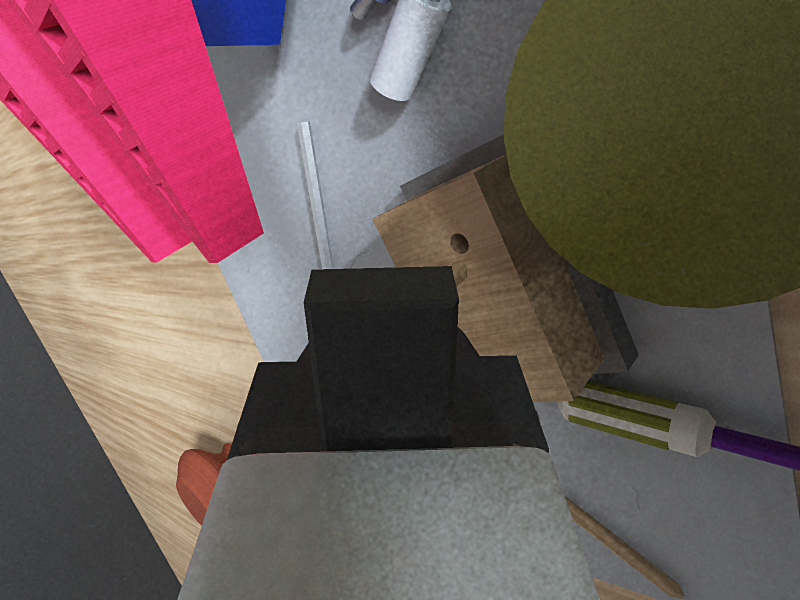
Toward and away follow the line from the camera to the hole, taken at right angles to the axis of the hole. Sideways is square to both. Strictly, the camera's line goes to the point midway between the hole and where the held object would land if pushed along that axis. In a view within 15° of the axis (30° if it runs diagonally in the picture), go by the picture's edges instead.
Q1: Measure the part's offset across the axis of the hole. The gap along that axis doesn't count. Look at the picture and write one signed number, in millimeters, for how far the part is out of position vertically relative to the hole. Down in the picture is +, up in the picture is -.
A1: +5.5 mm
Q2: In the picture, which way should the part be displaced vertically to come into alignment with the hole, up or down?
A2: Up
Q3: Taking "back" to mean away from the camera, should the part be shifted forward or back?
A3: back
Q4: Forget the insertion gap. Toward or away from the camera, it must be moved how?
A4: Away from the camera
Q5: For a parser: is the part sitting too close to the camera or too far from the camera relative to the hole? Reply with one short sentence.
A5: It is too close to the camera.
